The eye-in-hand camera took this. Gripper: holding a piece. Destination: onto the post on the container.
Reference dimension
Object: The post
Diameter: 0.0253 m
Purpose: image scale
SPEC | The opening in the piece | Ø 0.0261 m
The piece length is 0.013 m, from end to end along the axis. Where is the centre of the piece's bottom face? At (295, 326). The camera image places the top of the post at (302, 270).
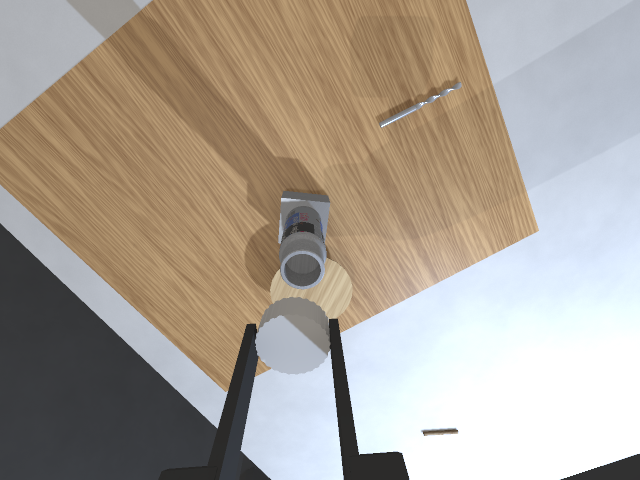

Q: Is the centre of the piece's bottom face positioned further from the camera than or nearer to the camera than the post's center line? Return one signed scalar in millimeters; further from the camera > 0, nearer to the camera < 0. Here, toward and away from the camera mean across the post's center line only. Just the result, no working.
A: 8.7
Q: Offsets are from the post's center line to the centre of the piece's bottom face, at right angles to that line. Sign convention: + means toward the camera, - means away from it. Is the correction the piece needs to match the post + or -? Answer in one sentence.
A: The correction is +.
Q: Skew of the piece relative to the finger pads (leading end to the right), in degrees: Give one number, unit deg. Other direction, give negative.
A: 3
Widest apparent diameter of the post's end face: 43 px
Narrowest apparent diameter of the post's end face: 38 px
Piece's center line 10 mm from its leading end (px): (293, 341)
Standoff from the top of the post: 37.3 mm
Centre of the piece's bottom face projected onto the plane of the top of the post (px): (297, 283)
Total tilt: 3 degrees
